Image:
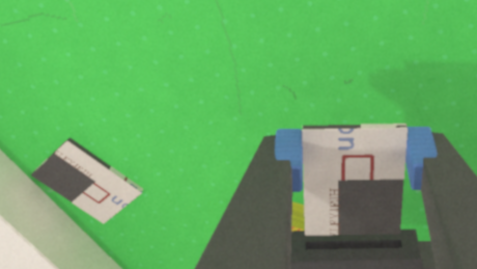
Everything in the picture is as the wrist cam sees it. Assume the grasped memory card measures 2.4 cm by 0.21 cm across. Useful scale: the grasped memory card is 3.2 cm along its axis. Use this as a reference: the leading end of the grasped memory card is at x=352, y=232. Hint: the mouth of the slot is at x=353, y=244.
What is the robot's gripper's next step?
It's lined up and straight, so push it straight in.
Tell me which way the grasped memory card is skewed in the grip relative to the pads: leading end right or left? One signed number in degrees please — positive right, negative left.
0
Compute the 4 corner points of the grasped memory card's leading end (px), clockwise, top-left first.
x=305, y=230, x=399, y=228, x=400, y=234, x=305, y=235
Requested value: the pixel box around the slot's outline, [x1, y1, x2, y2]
[305, 239, 402, 249]
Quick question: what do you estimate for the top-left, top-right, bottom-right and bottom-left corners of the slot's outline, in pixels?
x=305, y=241, x=401, y=239, x=402, y=247, x=305, y=249
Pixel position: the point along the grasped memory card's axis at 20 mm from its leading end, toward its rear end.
x=353, y=168
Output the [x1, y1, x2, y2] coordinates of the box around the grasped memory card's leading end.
[305, 228, 400, 235]
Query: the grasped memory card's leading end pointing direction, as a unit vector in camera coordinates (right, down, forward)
[0.01, 0.87, 0.50]
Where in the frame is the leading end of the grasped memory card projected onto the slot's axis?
x=353, y=231
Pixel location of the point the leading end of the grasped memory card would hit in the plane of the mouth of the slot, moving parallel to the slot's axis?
x=352, y=245
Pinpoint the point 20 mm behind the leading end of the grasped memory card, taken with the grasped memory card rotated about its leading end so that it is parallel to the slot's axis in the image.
x=353, y=168
